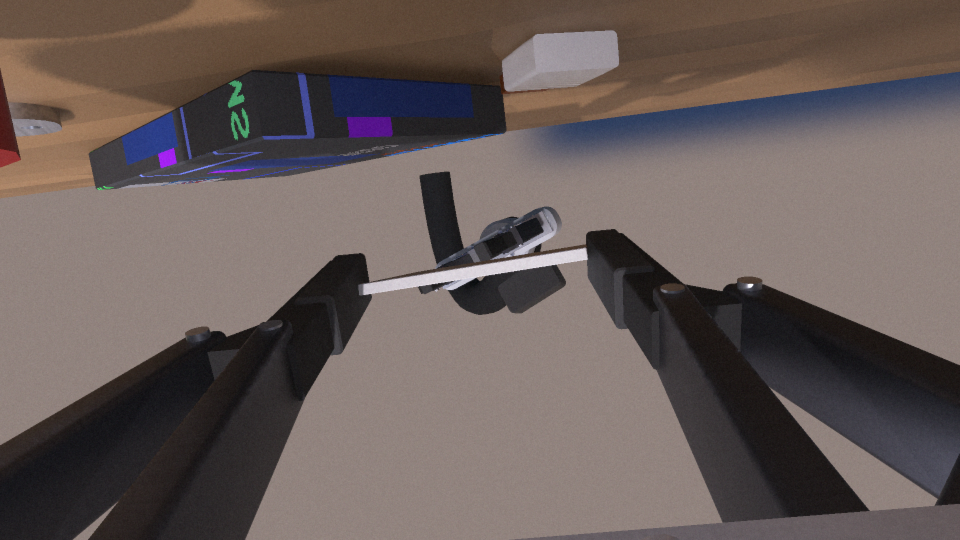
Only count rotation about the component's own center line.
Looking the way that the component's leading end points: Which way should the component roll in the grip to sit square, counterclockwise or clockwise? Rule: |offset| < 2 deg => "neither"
Clockwise
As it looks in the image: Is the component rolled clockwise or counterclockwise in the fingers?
Counterclockwise
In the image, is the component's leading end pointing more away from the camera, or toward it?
Away
